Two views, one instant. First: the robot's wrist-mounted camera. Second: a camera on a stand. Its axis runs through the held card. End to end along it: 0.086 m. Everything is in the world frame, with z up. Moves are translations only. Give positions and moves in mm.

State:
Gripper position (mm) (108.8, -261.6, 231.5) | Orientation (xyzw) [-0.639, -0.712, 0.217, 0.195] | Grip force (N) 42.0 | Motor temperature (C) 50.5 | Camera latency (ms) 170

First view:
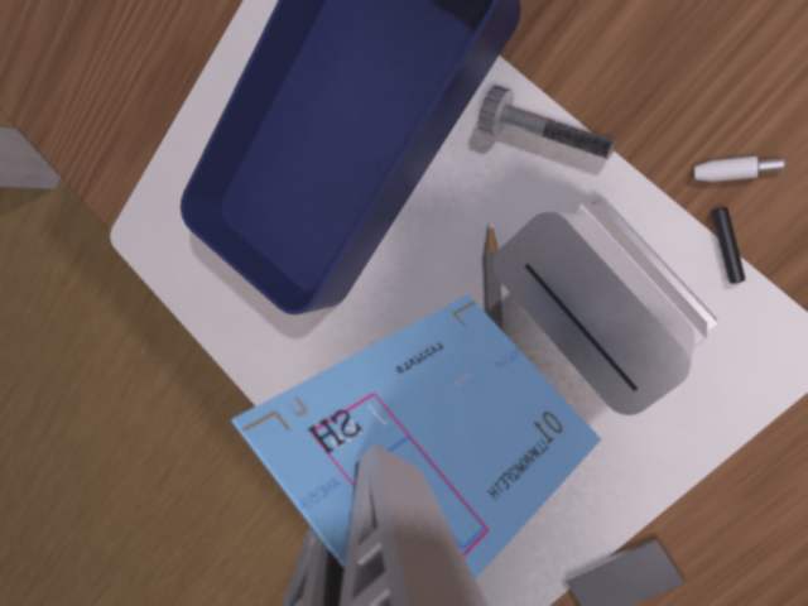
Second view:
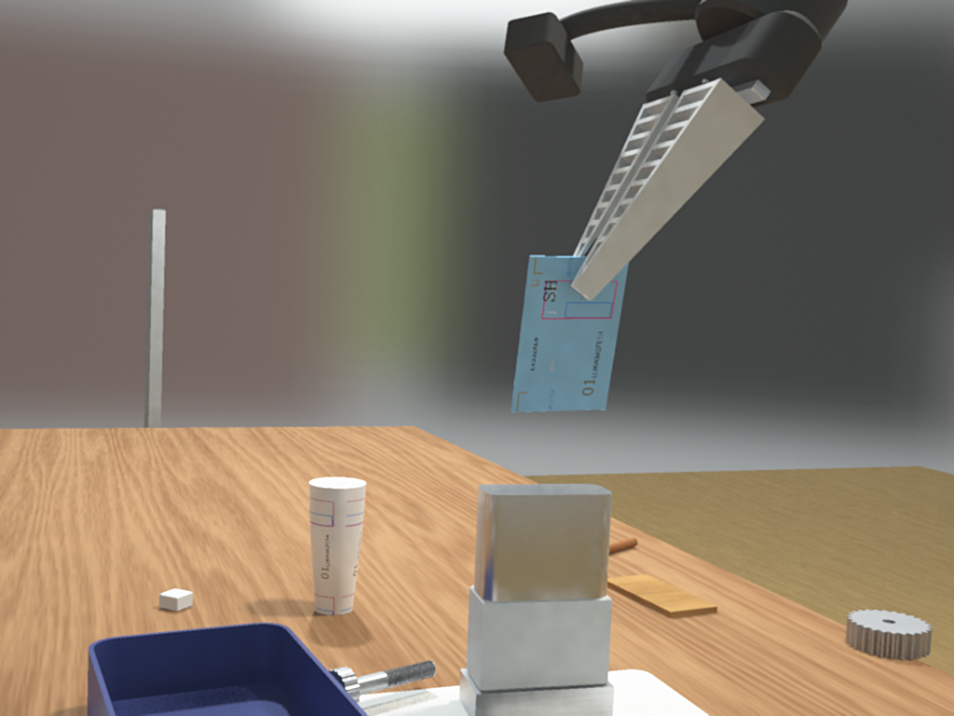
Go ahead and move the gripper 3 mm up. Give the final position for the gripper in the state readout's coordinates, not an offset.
(108.8, -261.6, 234.5)
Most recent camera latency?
170 ms
